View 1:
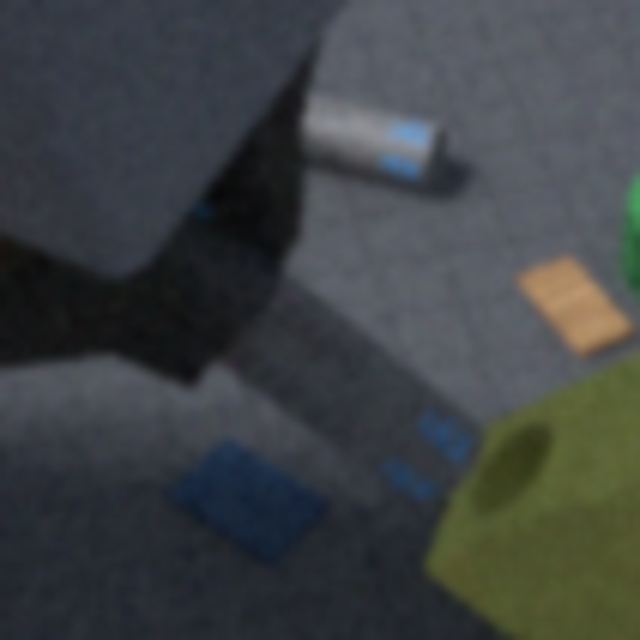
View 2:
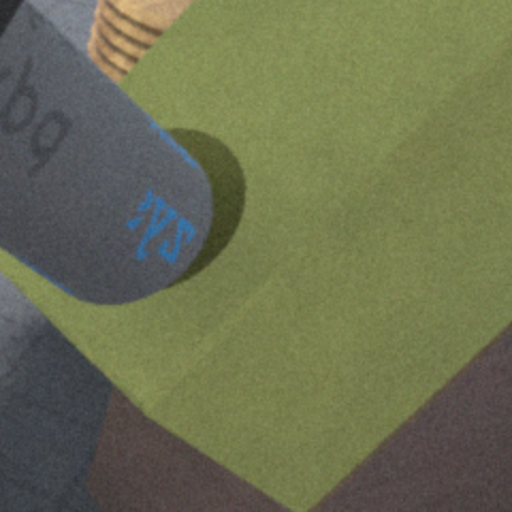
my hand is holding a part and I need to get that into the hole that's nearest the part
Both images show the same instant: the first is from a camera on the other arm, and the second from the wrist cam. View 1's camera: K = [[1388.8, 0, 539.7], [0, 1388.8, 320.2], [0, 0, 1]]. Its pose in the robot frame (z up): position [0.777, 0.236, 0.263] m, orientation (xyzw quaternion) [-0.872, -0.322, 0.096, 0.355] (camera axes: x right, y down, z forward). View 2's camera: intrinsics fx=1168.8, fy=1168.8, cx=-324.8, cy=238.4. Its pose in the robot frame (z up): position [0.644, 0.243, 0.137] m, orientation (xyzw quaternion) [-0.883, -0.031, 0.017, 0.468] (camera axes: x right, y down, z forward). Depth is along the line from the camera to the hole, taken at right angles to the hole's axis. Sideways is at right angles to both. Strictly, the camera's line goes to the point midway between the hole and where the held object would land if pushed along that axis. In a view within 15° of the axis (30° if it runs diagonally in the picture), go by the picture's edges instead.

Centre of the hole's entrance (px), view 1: (511,468)
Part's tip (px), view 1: (449,466)
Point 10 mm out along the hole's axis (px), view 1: (471,434)
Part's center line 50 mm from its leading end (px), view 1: (217,290)
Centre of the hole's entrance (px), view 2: (153,209)
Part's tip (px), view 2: (123,222)
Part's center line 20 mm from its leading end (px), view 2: (20,139)
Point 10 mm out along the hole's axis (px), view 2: (108,169)
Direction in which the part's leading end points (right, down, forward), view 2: [0.70, 0.37, 0.61]
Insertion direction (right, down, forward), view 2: [0.71, 0.40, 0.58]
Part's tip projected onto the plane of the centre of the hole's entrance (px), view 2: (168,259)
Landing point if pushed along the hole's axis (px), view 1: (489,499)
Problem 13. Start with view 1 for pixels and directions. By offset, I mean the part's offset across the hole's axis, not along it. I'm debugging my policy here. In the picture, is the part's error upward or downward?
Downward
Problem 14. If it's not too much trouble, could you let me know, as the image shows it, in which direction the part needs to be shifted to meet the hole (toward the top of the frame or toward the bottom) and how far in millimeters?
Toward the top of the frame, 6.6 mm
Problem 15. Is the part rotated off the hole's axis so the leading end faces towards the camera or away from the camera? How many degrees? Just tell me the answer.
Away, 1°
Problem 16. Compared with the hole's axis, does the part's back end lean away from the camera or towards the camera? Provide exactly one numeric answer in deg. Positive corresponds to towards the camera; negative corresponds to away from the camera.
1
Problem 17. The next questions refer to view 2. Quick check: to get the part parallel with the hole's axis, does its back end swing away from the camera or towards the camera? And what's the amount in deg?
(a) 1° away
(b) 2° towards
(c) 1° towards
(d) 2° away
d
